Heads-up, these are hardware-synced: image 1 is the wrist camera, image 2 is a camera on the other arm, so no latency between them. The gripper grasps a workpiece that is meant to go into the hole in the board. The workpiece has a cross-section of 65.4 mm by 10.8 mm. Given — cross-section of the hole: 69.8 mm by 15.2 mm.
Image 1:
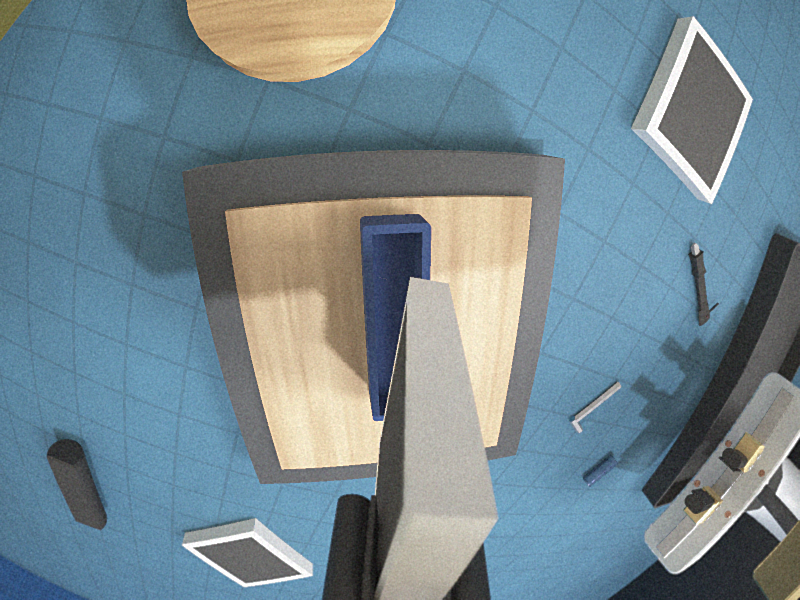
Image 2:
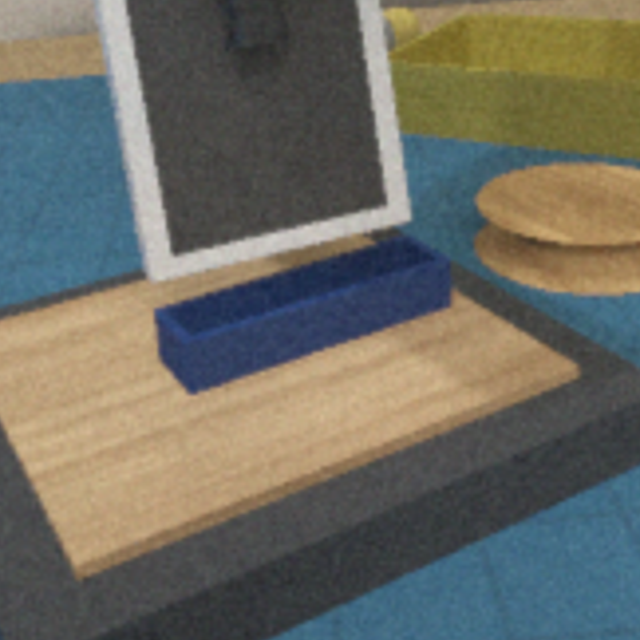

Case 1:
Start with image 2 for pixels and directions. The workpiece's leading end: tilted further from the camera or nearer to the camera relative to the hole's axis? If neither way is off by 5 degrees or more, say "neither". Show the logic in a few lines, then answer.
If it were straight, the workpiece would be seen about 66° from end-on
It's seen about 75° from end-on
Its tail end leans 75 - 66 = 9° further from the camera, so its leading end points nearer to the camera
Final answer: nearer

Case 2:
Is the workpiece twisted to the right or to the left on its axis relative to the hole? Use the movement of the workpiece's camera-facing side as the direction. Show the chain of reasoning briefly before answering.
Across its leading end, its midline runs from (148, 278) to (402, 216)
Matched to the hole, that would run from (154, 283) to (392, 213)
So it's rolled about 10° to the left
Final answer: left

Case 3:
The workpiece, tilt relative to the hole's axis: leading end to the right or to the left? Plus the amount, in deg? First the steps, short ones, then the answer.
Leading end at (280, 246)
30 mm back along its center line: (260, 126)
If it were straight, that would be at (271, 129)
The difference has a component of 10.9 px to the left
At about 4.22 px/mm, that's 10.9 / 4.22 = 2.6 mm
Its tail end leans asin(2.6 / 30) = 5° that way, so its leading end points to the right
Final answer: 5 degrees right

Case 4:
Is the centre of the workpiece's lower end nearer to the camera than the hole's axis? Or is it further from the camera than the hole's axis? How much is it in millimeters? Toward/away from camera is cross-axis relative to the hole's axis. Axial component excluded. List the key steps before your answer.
Image 2: leading end at (280, 246), hole at (306, 283)
Image 1: leading end at (409, 374), hole at (398, 335)
Let g be the gap along the axis, d the offset away from image 2's camera, and s the offset to the right in image 2
s ≈ -5.9 mm
In image 2 it looks 9.4 mm out along the axis: 0.9 g + 0.44 d + 0.01 s = 9.4
In image 1 it looks 12.9 mm out along the axis: 0.52 g - 0.56 d - 0.65 s = 12.9
Solving: g = 12.7 mm, d = -4.4 mm
Final answer: 4.4 mm nearer

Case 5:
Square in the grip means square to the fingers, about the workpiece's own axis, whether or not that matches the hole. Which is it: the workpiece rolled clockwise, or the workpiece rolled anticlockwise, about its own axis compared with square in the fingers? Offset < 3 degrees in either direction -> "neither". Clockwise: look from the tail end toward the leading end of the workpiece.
clockwise
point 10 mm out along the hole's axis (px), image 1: (403, 351)
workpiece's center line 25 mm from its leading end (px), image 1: (409, 429)
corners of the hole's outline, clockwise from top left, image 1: (371, 234), (422, 232), (419, 411), (379, 415)
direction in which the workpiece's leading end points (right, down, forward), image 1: [0.02, -0.43, 0.90]
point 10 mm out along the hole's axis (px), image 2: (304, 247)
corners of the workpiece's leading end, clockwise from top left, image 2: (144, 272), (394, 213), (411, 220), (152, 283)
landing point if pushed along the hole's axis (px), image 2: (284, 293)
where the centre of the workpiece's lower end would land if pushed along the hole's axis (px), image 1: (402, 353)

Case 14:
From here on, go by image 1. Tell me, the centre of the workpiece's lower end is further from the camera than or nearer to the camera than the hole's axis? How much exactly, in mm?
7.4 mm further
